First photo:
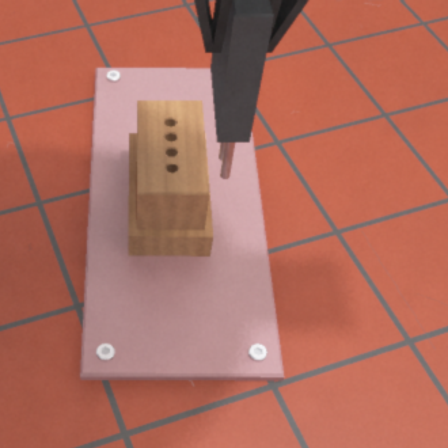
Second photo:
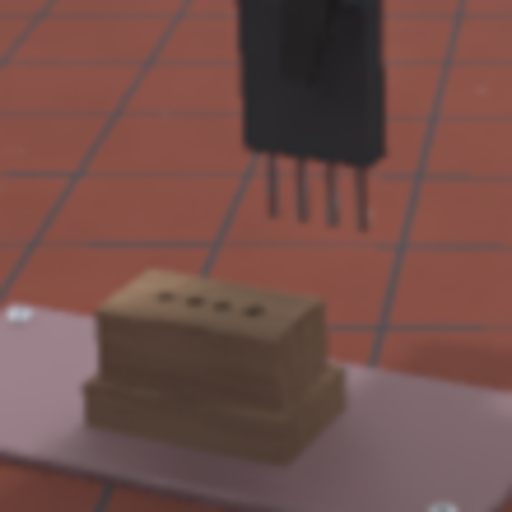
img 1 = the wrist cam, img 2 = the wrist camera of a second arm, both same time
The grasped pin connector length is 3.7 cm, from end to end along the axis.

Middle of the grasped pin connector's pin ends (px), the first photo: [222, 148]
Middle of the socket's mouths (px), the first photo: [171, 144]
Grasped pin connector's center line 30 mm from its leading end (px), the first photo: [242, 14]
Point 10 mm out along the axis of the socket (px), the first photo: [173, 109]
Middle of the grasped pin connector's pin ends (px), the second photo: [318, 222]
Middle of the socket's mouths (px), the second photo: [210, 303]
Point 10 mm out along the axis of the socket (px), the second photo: [206, 243]
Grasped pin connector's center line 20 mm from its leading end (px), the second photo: [313, 100]
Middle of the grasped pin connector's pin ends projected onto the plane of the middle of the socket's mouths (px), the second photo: [321, 292]
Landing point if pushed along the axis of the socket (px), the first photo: [216, 188]

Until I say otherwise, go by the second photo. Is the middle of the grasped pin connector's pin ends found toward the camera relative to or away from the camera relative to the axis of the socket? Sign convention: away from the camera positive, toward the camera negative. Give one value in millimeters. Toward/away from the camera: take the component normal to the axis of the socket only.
1.3

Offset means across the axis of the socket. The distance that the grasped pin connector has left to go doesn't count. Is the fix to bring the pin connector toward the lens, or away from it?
Toward the lens, 1.3 mm.

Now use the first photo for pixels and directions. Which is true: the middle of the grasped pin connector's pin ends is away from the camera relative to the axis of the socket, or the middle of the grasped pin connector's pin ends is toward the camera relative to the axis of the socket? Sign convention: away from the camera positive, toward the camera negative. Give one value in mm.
-12.9
